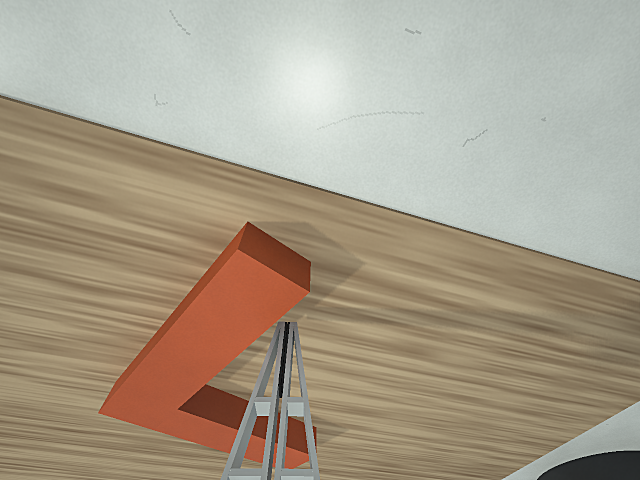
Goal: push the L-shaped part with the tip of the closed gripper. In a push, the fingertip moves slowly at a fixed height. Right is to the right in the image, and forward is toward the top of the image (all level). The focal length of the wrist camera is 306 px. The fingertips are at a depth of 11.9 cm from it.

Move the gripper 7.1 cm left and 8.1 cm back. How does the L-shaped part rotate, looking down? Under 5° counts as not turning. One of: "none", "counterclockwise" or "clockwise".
none

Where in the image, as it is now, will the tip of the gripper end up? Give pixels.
(165, 426)

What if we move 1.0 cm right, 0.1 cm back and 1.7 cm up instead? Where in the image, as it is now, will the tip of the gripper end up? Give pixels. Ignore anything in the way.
(312, 368)
